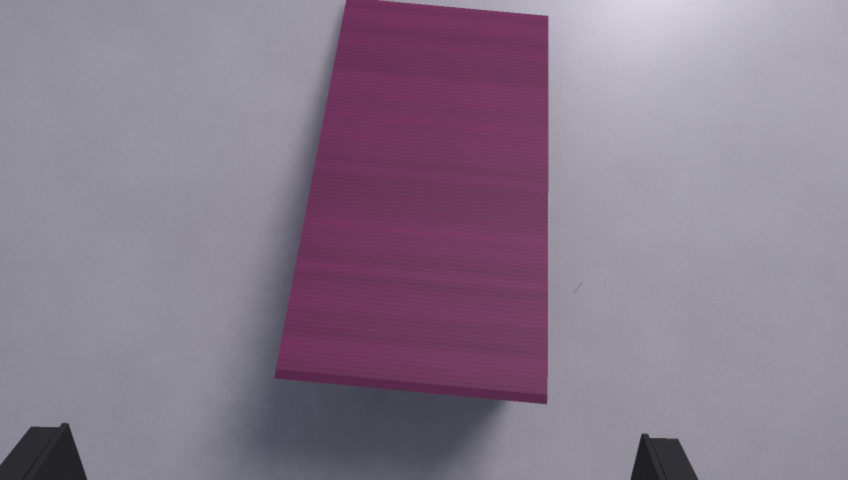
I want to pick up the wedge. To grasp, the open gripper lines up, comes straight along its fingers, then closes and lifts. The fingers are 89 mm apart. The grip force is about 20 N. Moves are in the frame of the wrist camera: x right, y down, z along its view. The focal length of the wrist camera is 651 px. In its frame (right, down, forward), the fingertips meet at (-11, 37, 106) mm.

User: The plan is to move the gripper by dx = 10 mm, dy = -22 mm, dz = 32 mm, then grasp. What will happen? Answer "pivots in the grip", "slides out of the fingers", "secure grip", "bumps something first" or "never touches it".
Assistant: never touches it

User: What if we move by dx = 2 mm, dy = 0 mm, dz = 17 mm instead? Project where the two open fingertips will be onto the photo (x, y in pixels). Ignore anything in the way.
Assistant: (140, 430) and (611, 439)

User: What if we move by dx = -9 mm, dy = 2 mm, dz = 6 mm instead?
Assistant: (49, 463) and (567, 472)

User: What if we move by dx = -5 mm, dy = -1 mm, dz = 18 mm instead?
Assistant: (105, 422) and (574, 431)

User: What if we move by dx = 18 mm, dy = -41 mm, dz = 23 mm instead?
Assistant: (235, 216) and (685, 224)

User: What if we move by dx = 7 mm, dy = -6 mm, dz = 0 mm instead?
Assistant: (126, 428) and (675, 438)
